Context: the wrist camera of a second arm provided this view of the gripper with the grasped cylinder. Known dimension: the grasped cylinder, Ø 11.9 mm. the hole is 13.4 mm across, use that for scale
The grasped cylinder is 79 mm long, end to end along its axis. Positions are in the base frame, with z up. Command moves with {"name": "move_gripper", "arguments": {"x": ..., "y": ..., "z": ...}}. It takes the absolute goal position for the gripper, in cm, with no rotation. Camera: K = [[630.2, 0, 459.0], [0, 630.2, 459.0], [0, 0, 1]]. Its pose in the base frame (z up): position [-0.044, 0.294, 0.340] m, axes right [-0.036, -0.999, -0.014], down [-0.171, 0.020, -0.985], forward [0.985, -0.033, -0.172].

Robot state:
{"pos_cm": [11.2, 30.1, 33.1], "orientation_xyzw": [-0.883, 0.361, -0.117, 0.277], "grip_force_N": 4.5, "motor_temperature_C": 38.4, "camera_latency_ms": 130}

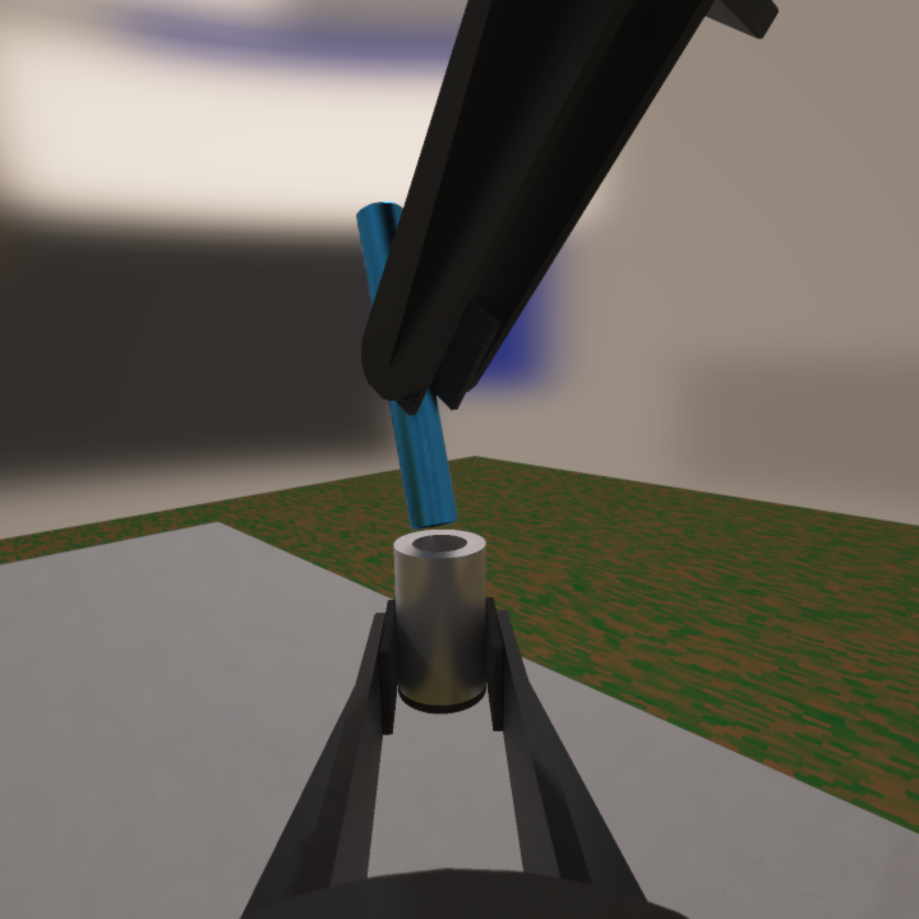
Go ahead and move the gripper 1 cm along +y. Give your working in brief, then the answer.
Now at [11.2, 30.1, 33.1]
Move by [0.0, 1.0, 0.0]
x: 11.2 + 0.0 = 11.2
y: 30.1 + 1.0 = 31.1
z: 33.1 + 0.0 = 33.1
Answer: {"name": "move_gripper", "arguments": {"x": 11.2, "y": 31.1, "z": 33.1}}
